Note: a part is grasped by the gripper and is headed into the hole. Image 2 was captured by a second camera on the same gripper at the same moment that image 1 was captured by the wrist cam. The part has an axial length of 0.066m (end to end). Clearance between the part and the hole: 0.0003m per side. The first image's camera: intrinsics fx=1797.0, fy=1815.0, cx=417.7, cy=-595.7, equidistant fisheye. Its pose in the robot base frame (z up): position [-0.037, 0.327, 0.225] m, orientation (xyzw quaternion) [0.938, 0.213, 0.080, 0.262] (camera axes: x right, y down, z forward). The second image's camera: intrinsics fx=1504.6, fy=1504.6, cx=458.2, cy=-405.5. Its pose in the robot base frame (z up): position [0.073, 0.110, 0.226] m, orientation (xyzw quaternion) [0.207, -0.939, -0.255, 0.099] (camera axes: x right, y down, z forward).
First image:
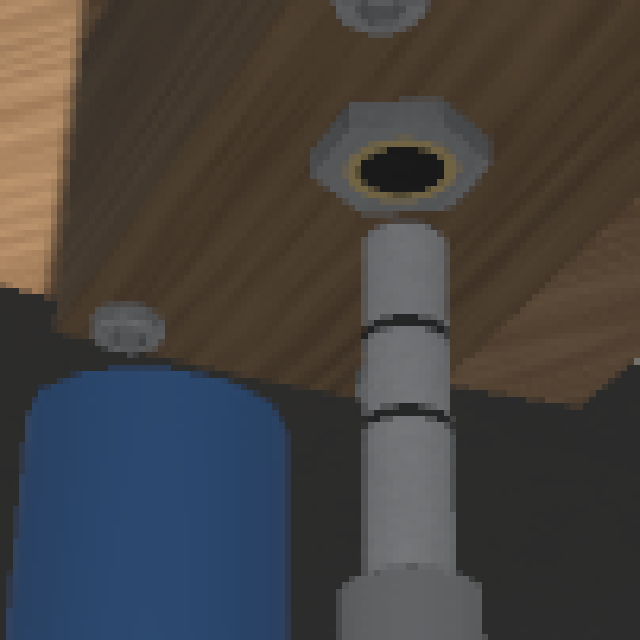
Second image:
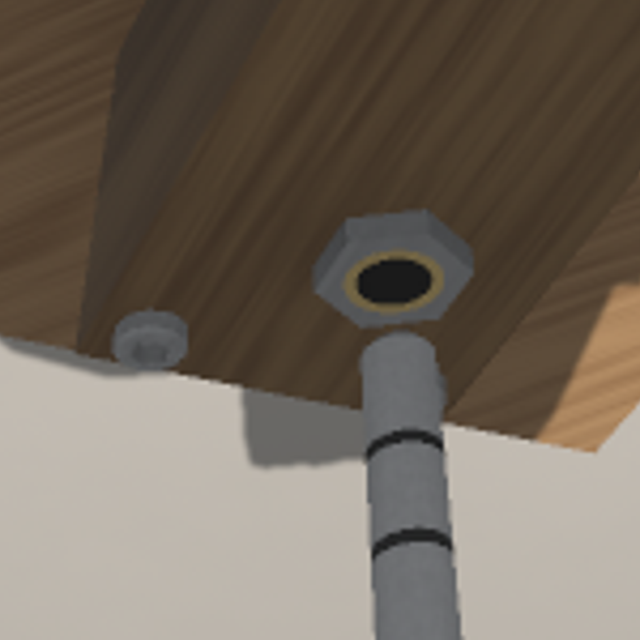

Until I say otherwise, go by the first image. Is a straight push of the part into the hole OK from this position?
Yes. It's lined up and straight, so slide it straight in.
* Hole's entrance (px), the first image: (401, 170)
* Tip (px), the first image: (404, 234)
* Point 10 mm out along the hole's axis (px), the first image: (406, 277)
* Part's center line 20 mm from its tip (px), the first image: (407, 466)
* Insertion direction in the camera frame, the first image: [-0.04, -0.53, 0.85]
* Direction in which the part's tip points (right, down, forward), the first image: [-0.02, -0.53, 0.85]
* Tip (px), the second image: (397, 346)
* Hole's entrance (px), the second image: (394, 281)
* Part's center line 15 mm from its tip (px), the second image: (410, 529)
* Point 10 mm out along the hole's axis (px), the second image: (399, 390)
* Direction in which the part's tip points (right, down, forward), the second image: [-0.10, -0.52, 0.85]
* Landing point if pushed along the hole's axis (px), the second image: (394, 281)
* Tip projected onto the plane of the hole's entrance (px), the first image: (401, 170)
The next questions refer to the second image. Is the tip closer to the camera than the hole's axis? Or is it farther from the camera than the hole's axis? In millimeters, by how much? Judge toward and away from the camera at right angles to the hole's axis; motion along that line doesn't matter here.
0.0 mm
